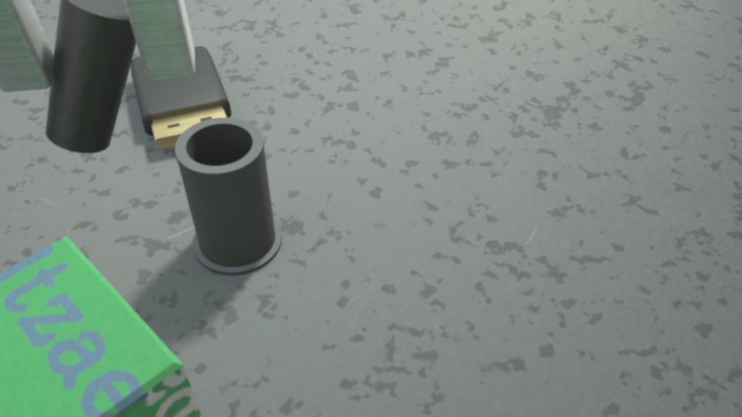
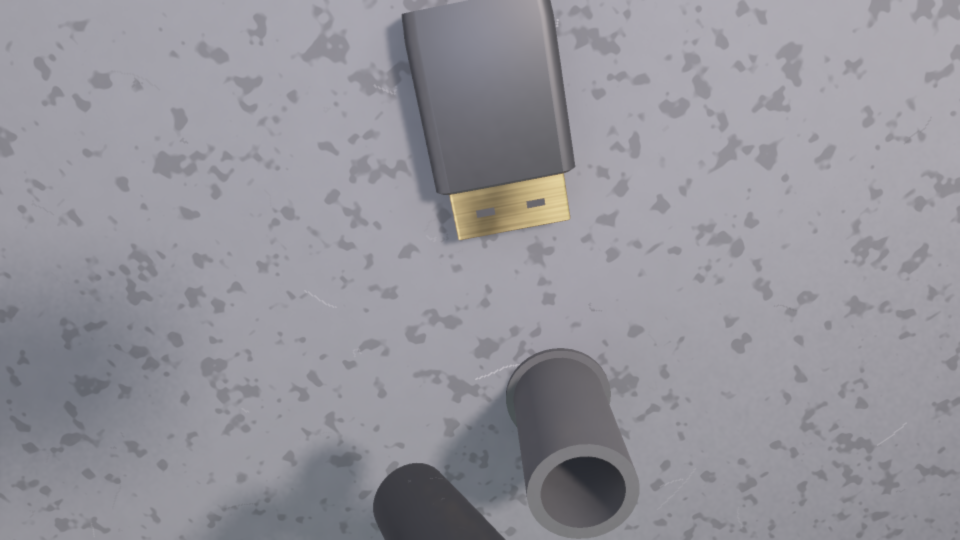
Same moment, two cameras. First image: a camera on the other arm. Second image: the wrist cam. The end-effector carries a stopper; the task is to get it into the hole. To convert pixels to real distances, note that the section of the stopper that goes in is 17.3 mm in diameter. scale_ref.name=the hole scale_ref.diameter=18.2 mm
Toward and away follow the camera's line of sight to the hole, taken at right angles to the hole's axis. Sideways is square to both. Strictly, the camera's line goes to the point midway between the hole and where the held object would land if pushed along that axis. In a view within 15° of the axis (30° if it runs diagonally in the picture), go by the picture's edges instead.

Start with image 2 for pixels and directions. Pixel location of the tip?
(411,500)

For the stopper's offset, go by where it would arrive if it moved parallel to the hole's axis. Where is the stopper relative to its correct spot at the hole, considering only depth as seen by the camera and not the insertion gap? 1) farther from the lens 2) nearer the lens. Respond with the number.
2

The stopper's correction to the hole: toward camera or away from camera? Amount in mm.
Away from camera, 5.5 mm.

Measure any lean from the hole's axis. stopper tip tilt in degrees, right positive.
-23.8

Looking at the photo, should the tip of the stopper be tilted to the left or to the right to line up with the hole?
To the right.

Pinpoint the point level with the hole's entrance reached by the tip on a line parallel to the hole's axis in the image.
(412,484)

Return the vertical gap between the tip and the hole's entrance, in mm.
5.1 mm

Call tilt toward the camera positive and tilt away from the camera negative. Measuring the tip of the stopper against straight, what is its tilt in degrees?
-7.9°

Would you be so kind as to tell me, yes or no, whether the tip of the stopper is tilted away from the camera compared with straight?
Yes

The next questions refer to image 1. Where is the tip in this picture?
(78,136)

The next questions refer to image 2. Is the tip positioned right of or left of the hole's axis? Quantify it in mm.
Left, 35.6 mm

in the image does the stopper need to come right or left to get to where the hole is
right

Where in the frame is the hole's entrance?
(583,492)

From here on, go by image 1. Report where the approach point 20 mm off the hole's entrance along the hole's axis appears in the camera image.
(208,83)

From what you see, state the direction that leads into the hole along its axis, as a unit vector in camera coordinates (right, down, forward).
[-0.02, 0.70, 0.72]

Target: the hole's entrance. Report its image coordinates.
(219,144)

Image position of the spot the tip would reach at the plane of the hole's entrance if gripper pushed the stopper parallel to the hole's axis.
(84,151)

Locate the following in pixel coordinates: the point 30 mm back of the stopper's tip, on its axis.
(98,32)

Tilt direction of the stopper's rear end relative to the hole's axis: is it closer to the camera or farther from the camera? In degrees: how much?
Farther, 4.4°

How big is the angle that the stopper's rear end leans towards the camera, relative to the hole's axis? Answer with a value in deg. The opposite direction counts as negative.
-4.4
